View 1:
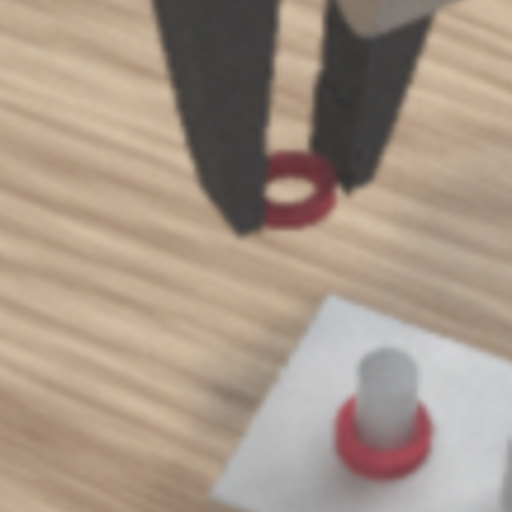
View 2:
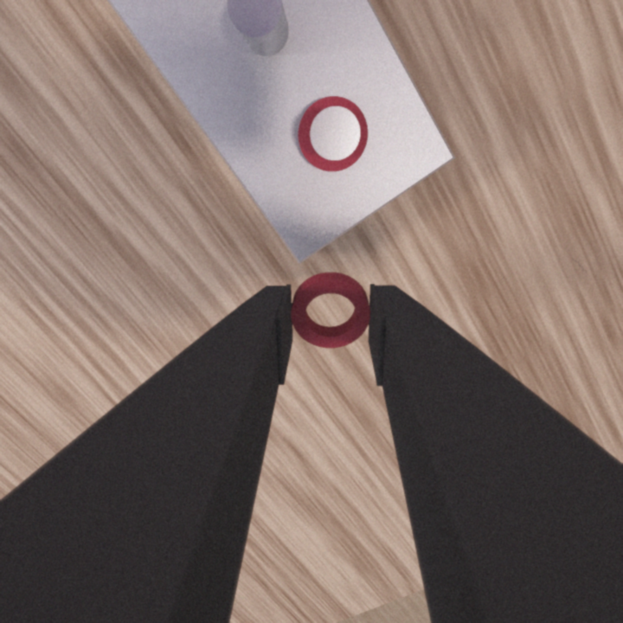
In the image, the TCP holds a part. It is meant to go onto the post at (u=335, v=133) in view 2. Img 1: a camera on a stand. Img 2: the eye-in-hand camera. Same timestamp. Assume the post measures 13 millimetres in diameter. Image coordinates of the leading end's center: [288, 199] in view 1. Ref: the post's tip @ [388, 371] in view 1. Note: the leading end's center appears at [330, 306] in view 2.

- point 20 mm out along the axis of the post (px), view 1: [394, 310]
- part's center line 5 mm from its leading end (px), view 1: [287, 182]
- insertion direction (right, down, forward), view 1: [-0.06, 0.79, 0.61]
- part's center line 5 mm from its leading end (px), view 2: [330, 315]
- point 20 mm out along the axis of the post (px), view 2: [338, 132]
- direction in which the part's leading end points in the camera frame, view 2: [0.03, -0.50, 0.86]
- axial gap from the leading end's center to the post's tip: 10.2 mm
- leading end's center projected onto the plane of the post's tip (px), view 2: [329, 293]
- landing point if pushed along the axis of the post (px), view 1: [287, 230]
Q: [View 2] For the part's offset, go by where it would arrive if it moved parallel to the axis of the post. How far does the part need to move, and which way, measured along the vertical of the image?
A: 44.3 mm toward the top
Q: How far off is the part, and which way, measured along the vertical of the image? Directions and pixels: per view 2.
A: 44.3 mm toward the bottom
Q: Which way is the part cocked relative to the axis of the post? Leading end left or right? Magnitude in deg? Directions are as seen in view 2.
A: 0°
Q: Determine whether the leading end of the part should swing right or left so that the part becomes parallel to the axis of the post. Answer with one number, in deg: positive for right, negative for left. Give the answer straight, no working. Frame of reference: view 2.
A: 0
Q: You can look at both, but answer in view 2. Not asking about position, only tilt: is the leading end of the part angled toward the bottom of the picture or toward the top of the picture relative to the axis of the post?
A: up
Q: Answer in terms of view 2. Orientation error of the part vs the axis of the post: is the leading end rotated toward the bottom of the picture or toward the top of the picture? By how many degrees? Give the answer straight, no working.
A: 8° up
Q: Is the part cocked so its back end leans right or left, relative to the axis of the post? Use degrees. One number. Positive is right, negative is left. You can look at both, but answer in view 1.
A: -4
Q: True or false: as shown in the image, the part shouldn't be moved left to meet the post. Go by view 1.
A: True
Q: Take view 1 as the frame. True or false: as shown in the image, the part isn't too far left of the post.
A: False
